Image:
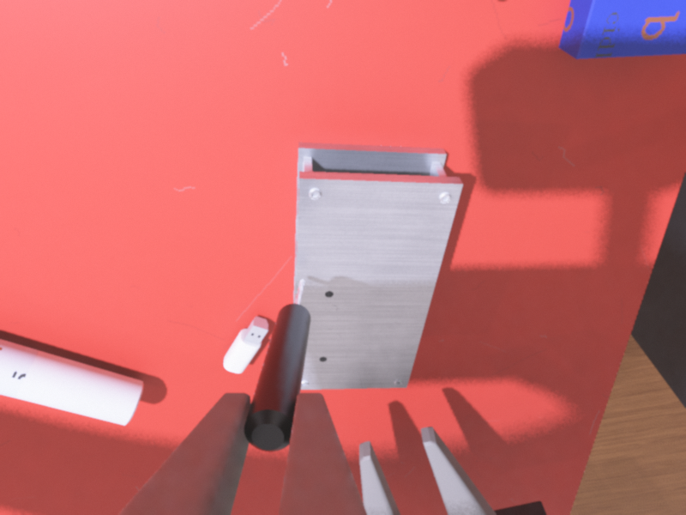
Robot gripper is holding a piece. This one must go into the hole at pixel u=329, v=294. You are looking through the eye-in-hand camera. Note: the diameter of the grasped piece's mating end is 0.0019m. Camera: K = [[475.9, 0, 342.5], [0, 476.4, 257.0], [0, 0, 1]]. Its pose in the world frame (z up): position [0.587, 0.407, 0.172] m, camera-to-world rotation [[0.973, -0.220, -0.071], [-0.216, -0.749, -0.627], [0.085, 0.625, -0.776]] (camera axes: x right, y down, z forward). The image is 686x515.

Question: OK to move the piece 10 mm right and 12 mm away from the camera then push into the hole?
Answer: Not yet. Tilt the piece's tail end 4.3 deg right and 20.6 deg away from the camera, pivoting on its tip. Then make that move, and push it straight in.
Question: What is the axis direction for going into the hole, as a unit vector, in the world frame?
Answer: [0.00, 0.00, -1.00]
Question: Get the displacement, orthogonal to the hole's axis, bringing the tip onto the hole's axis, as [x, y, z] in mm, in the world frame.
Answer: [7.4, -14.0, 0.0]
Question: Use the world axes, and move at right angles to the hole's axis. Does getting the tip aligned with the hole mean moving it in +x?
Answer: Yes
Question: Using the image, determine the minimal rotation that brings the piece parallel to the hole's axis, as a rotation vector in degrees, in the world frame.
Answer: [21, 0, 0]
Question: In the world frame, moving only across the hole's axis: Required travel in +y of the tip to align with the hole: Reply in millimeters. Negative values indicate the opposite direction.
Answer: -14
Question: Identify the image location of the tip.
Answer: (302, 279)
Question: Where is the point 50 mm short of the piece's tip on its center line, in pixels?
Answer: (289, 341)
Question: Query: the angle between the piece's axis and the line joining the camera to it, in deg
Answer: 21.5 deg
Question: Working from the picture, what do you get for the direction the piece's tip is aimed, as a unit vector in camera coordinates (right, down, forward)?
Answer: [0.00, -0.32, 0.95]
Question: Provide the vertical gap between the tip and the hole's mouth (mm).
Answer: 3 mm
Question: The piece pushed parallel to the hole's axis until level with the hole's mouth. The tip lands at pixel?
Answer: (302, 273)
